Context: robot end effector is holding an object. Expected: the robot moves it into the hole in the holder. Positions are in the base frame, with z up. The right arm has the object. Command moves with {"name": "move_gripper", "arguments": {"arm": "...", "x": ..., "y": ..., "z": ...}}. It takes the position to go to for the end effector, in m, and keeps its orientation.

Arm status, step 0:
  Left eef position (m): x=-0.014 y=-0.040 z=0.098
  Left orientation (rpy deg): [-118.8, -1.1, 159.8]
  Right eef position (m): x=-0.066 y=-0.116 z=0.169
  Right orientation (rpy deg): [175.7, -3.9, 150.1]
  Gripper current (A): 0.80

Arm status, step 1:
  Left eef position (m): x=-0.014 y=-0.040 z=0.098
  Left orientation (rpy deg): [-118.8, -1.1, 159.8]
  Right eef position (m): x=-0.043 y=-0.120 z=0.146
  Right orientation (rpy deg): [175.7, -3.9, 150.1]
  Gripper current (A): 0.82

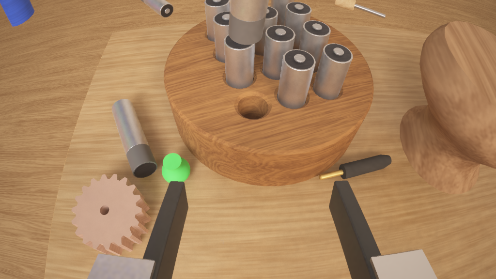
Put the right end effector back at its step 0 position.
{"name": "move_gripper", "arguments": {"arm": "right", "x": -0.066, "y": -0.116, "z": 0.169}}
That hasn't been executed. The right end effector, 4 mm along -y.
{"name": "move_gripper", "arguments": {"arm": "right", "x": -0.043, "y": -0.124, "z": 0.146}}
